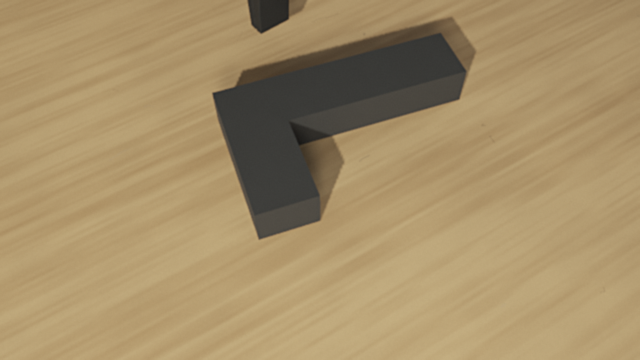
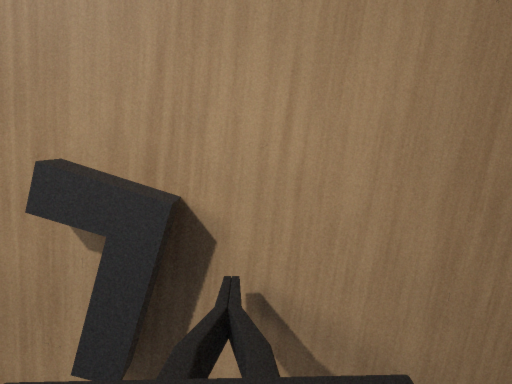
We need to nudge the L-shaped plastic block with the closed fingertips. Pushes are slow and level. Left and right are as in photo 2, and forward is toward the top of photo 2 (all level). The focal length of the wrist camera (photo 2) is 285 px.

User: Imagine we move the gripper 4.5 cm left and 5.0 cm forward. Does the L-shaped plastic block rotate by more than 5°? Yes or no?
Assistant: Yes

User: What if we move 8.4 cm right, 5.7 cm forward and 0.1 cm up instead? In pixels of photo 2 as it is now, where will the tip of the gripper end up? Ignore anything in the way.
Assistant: (385, 191)

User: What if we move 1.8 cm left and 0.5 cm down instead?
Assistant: (201, 286)
